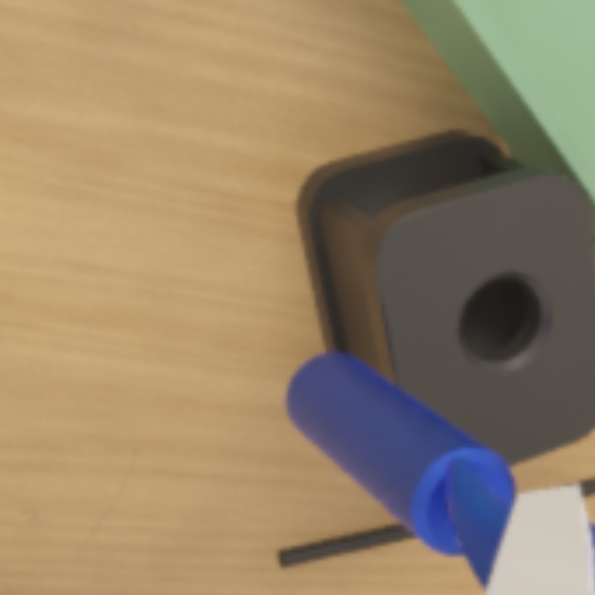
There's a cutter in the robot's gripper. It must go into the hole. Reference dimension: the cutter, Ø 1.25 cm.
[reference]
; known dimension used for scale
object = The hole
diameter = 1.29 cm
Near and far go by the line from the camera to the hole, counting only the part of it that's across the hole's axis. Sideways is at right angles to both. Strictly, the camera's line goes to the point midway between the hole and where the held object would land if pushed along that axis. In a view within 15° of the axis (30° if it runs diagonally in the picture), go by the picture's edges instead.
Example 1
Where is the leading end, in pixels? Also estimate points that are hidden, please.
[327, 394]
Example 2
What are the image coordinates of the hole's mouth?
[505, 322]
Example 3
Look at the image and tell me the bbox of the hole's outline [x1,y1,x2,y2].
[465, 280, 545, 365]
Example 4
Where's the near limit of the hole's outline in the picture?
[476, 297]
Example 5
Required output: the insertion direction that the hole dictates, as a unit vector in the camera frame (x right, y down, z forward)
[-0.51, -0.34, 0.79]
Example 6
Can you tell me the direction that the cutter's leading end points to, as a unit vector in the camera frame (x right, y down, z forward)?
[-0.49, -0.25, 0.84]
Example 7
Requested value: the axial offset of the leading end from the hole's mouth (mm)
2 mm
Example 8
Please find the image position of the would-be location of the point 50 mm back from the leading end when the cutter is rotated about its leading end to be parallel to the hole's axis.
[489, 554]
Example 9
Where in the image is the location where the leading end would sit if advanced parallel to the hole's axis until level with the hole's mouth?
[323, 390]
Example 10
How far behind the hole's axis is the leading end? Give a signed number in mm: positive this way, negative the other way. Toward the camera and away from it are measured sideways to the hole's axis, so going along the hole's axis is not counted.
-16
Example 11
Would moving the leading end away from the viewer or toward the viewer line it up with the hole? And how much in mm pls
Away, 16 mm
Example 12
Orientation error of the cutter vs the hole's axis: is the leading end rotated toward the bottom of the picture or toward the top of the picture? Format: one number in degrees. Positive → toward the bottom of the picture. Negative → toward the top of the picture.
+3
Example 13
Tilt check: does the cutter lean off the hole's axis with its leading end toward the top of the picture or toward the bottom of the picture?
Down
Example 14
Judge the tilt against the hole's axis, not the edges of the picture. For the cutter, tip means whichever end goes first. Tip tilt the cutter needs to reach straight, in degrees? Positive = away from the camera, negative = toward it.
-5°
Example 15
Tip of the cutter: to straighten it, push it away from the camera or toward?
Toward
